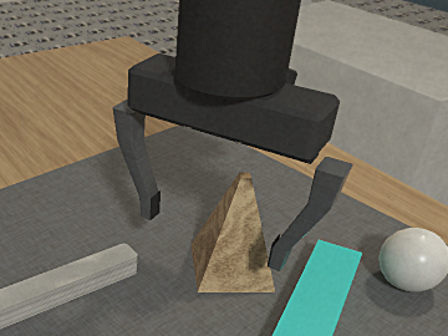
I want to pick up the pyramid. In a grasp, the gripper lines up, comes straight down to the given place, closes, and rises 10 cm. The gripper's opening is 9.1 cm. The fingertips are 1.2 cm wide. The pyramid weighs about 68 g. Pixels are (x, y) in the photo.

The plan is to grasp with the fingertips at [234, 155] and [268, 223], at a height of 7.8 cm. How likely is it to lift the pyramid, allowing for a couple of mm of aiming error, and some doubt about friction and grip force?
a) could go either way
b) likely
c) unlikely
b
